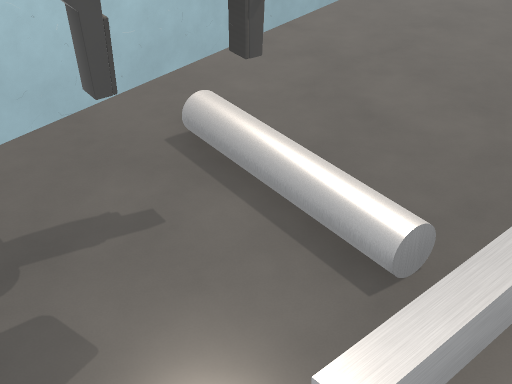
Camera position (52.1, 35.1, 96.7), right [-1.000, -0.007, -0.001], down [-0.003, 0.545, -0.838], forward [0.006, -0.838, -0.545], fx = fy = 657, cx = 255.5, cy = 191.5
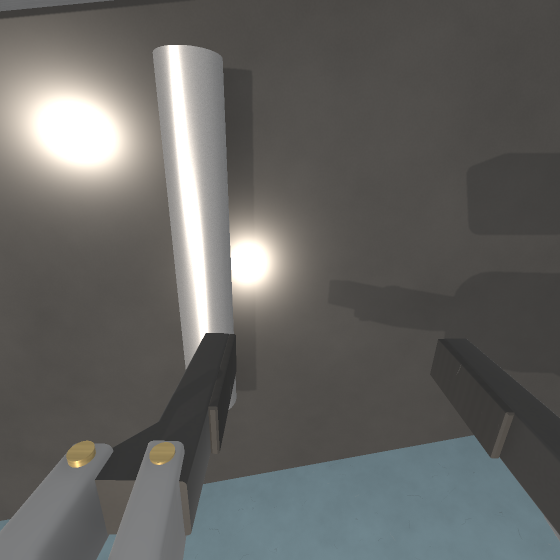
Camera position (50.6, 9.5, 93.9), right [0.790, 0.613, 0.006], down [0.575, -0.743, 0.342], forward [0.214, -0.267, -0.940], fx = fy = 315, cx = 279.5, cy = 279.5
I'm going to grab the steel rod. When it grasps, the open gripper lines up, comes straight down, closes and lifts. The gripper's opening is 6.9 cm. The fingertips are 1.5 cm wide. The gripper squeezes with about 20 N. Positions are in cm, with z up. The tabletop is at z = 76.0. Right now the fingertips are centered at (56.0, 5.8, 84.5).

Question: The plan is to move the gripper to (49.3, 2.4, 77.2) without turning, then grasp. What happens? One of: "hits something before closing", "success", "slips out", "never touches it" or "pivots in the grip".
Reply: success

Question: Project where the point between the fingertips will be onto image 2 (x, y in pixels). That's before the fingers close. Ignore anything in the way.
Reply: (180, 258)

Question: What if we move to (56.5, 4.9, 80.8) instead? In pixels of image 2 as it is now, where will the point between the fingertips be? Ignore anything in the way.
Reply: (316, 328)

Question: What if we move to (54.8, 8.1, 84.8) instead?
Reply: (357, 289)
